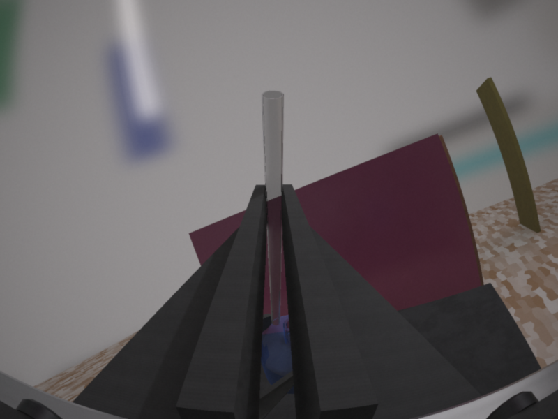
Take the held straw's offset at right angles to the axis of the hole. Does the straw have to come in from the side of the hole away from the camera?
No

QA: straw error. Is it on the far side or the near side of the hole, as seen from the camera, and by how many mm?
Near side, 2.5 mm

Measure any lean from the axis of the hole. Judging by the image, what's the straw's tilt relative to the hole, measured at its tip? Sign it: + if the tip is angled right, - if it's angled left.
-2.7°

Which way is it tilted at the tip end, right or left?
left

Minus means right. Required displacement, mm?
-11.2 mm

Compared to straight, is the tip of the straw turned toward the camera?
No

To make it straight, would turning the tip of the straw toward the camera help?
Yes
